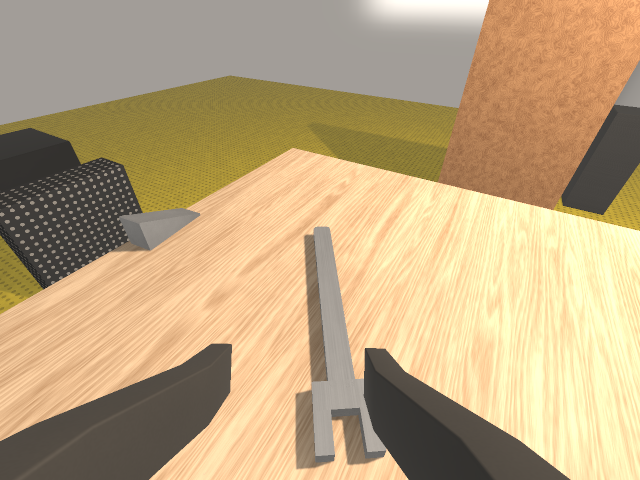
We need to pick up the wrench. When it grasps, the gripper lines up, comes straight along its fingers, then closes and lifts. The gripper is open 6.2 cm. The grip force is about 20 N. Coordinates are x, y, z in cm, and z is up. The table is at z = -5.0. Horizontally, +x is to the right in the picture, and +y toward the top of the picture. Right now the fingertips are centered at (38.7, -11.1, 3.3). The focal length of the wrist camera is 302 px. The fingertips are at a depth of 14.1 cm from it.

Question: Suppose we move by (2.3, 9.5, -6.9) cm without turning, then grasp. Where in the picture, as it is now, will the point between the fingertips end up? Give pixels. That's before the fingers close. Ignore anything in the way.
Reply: (333, 306)

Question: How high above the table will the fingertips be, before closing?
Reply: 1.4 cm

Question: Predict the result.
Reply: It's held firmly, and lifts cleanly.
